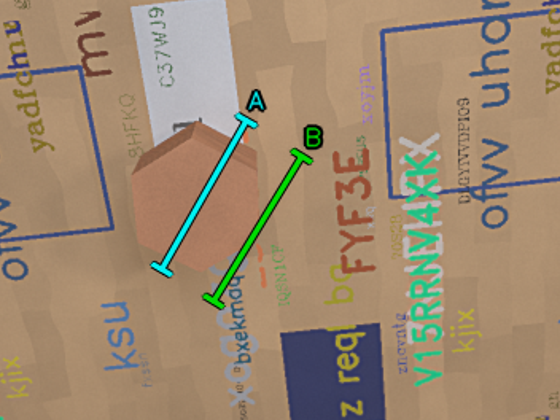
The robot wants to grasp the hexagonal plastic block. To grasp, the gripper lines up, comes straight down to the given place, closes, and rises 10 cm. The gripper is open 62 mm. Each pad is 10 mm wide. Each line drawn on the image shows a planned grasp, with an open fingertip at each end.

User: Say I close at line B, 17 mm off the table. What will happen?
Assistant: It slips out as the fingers close.
